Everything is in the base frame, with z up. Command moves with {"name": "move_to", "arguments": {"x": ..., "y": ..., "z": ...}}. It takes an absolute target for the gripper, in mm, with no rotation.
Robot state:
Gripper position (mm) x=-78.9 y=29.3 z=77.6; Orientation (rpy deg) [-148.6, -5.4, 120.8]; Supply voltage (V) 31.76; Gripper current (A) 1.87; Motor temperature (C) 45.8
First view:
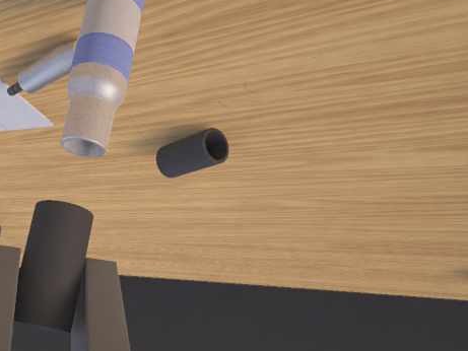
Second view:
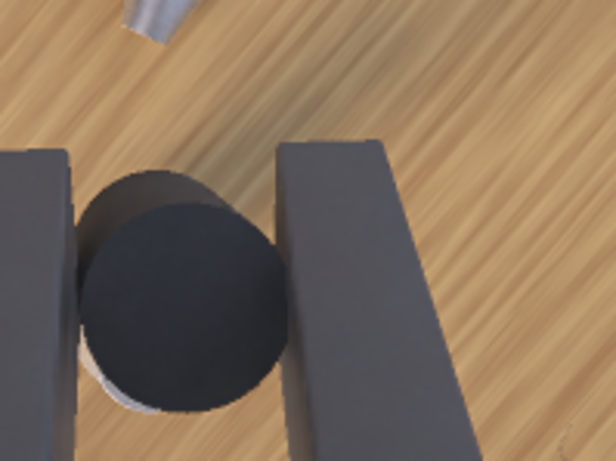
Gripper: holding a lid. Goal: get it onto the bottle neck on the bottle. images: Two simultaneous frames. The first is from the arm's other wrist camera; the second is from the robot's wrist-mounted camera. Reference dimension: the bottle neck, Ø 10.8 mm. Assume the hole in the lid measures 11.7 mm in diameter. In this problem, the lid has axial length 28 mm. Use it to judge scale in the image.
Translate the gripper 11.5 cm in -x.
{"name": "move_to", "arguments": {"x": -193.9, "y": 29.3, "z": 77.6}}

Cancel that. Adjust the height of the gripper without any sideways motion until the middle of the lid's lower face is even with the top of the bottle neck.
{"name": "move_to", "arguments": {"x": -78.9, "y": 29.3, "z": 65.5}}

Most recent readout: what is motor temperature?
45.8 C
